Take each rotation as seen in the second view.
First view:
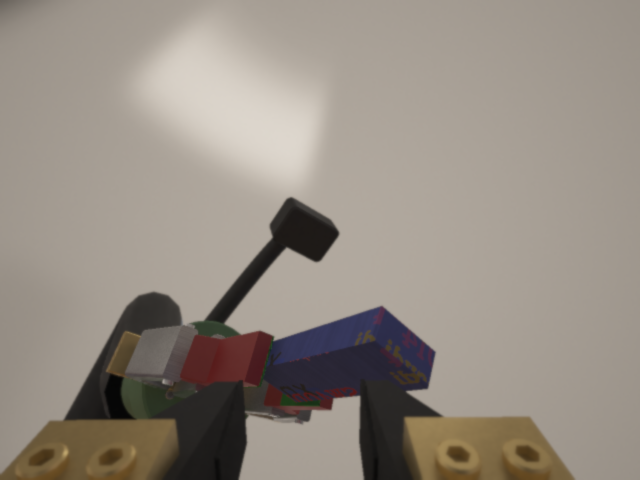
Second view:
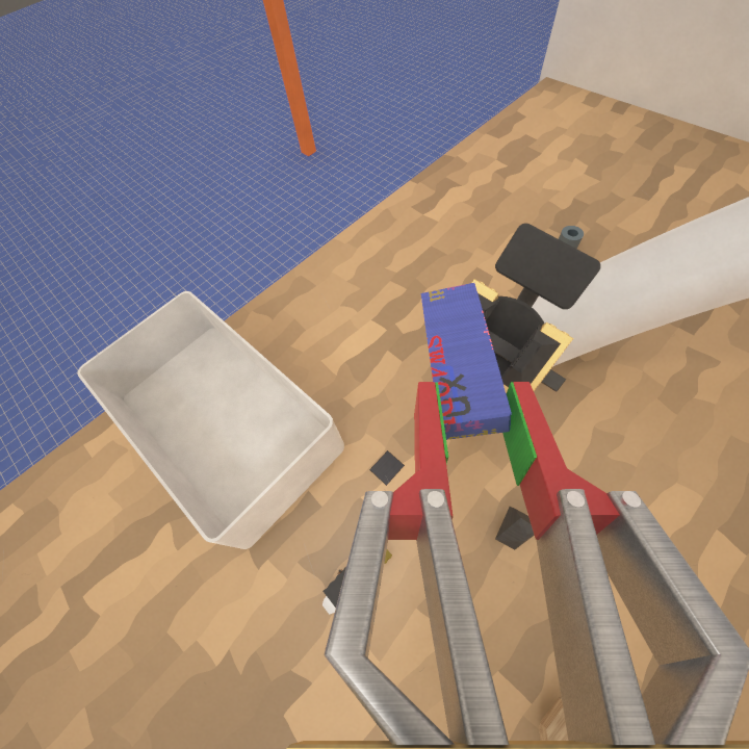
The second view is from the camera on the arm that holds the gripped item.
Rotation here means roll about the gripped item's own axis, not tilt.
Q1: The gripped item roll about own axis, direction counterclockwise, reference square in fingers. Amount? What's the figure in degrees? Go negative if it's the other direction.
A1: +14
